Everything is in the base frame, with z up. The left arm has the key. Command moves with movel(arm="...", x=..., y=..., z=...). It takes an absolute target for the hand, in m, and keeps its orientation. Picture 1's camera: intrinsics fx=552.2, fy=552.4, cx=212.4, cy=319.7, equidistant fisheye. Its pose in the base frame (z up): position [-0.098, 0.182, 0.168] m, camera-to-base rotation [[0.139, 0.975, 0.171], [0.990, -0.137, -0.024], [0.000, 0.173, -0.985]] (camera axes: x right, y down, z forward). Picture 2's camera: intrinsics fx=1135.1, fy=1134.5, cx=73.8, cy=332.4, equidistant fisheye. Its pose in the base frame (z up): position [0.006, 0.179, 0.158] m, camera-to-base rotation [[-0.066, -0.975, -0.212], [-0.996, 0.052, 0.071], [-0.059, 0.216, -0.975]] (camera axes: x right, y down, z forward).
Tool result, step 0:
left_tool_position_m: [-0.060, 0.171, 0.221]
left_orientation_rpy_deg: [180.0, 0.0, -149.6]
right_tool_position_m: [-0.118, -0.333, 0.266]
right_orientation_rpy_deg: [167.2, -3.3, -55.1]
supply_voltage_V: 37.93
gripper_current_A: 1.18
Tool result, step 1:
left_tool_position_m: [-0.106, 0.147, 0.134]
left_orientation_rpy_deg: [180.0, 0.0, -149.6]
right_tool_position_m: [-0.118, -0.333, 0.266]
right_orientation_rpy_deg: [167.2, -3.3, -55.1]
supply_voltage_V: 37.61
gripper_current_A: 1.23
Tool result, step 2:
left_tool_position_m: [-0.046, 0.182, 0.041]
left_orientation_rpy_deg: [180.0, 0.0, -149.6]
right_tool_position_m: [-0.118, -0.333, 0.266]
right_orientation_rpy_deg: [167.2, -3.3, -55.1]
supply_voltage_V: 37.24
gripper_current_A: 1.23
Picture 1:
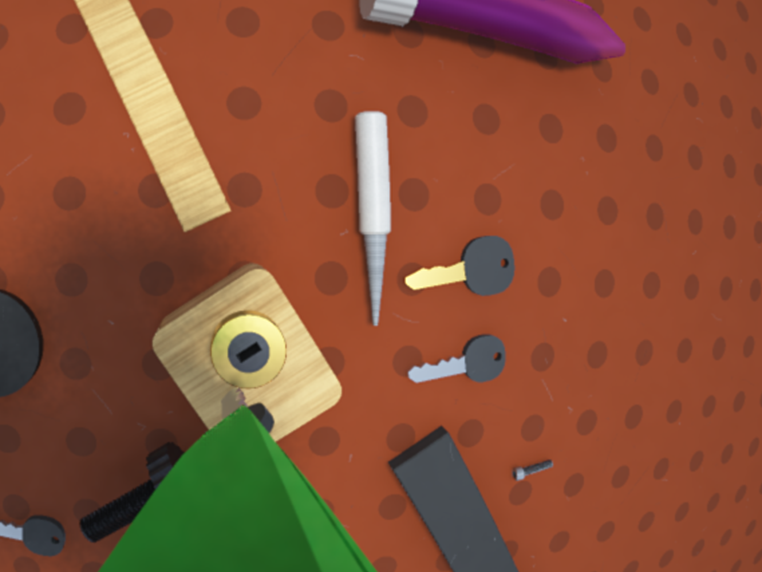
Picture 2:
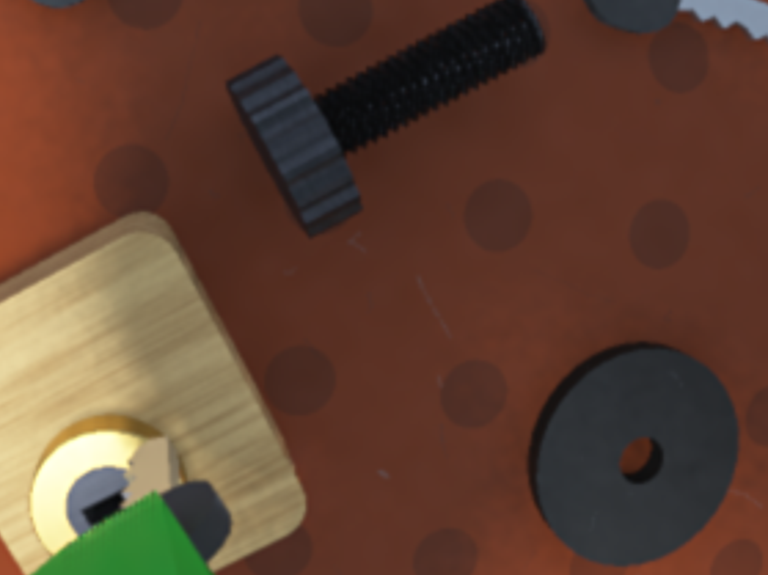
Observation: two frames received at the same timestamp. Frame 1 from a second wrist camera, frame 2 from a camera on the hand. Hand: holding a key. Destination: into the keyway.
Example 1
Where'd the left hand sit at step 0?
[-0.060, 0.171, 0.221]
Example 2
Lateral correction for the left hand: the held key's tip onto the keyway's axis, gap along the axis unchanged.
movel(arm="left", x=-0.057, y=0.189, z=0.041)
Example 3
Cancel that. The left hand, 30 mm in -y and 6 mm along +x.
movel(arm="left", x=-0.040, y=0.152, z=0.041)
